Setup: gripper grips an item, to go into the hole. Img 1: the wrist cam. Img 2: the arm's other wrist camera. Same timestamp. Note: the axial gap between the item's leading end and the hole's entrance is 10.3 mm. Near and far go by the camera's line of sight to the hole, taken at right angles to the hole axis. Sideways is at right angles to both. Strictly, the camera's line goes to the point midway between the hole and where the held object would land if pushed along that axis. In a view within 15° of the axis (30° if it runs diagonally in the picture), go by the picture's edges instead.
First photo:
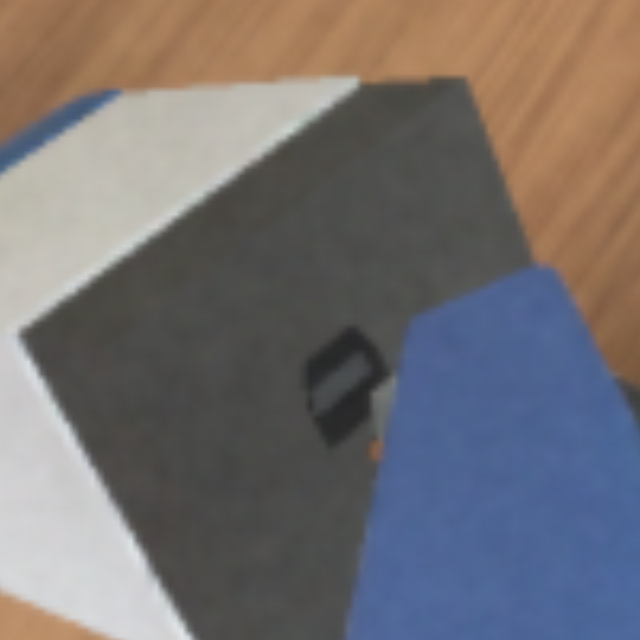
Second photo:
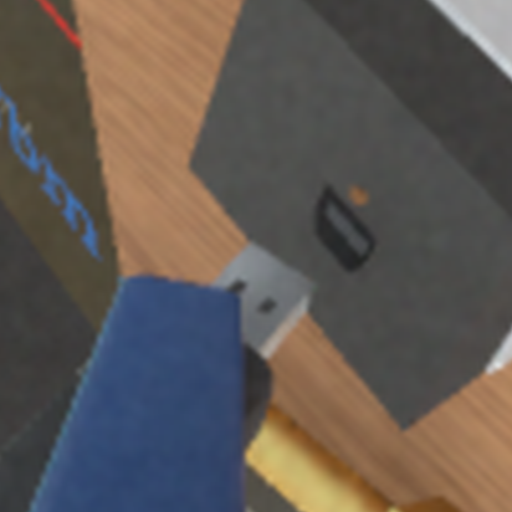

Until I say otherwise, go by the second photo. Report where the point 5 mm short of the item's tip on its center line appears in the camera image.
[250, 314]
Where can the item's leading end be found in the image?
[277, 283]
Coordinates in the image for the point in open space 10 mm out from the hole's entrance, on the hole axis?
[271, 271]
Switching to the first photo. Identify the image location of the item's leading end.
[418, 407]
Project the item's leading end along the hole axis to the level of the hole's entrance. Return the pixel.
[334, 393]
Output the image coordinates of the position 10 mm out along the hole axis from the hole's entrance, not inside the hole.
[428, 396]
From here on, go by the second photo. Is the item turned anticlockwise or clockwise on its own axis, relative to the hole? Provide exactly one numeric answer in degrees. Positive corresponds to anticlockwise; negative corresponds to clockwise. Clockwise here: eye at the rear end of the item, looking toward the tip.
+6
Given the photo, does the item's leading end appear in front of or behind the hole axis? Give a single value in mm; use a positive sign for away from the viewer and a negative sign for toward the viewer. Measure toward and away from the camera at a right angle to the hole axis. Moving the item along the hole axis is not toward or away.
-0.5
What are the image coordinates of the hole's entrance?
[341, 232]
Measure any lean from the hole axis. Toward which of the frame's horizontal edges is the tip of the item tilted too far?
Toward the top edge
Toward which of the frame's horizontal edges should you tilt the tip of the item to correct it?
Toward the bottom edge
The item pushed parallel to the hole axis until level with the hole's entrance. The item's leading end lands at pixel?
[349, 242]
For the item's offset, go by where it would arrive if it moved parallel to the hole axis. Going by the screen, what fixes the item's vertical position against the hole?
Bring it higher
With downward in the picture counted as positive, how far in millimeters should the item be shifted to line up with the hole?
-1.3 mm
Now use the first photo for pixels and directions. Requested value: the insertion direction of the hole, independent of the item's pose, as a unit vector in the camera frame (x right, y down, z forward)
[-0.62, -0.16, 0.76]
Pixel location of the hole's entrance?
[346, 383]
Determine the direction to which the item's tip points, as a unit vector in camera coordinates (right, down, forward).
[-0.40, -0.34, 0.85]
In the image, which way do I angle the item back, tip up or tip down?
Tip down
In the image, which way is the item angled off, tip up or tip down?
Tip up
